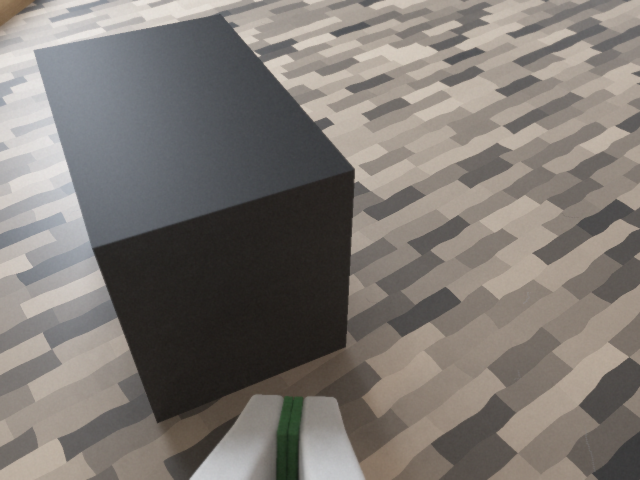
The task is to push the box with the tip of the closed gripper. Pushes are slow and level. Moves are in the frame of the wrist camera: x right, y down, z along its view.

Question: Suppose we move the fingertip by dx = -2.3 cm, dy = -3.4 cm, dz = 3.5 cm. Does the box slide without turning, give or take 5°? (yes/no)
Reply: yes
